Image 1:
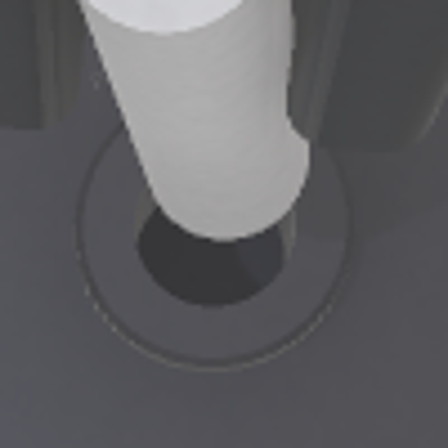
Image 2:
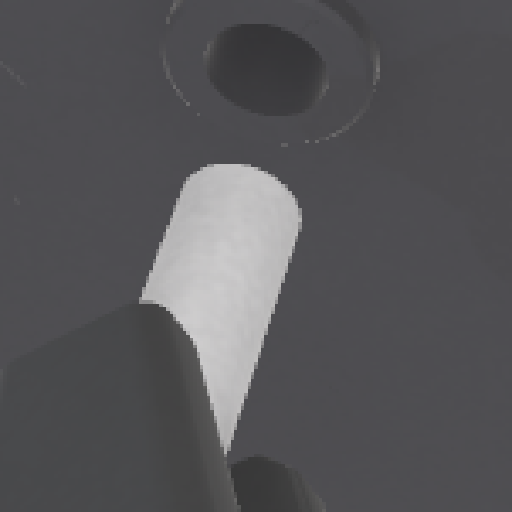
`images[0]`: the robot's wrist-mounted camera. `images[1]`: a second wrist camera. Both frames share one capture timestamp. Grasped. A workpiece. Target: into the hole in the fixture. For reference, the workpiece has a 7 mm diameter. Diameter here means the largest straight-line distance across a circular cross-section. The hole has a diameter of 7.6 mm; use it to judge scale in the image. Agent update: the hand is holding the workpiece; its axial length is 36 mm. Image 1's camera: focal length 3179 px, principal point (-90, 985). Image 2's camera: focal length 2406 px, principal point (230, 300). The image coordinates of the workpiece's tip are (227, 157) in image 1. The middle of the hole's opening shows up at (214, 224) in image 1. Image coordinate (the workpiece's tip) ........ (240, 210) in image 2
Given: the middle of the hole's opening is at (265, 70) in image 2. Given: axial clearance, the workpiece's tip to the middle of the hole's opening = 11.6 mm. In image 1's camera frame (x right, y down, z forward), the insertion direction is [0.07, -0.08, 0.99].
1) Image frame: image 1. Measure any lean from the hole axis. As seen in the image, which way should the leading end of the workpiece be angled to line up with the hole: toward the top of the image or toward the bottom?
top

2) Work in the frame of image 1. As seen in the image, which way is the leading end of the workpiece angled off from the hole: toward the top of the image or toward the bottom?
bottom

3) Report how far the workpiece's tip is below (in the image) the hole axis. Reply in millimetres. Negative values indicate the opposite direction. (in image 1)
-1.1

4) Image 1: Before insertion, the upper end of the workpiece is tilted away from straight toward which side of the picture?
Left

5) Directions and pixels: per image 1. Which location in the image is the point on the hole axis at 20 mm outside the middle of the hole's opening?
(225, 146)

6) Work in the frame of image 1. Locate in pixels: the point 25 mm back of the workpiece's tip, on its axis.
(190, 9)

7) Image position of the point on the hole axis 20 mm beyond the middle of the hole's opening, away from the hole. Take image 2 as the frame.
(189, 323)

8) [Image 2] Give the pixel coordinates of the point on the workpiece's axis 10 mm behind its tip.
(196, 334)

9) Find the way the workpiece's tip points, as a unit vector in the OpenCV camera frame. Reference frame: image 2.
[0.24, -0.69, 0.69]

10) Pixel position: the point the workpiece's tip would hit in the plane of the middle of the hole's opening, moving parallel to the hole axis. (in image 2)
(282, 68)

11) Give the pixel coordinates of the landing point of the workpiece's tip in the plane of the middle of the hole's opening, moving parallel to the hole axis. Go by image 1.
(220, 201)

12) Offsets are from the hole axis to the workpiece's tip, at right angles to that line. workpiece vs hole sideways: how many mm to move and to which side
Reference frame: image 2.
0.9 mm, left
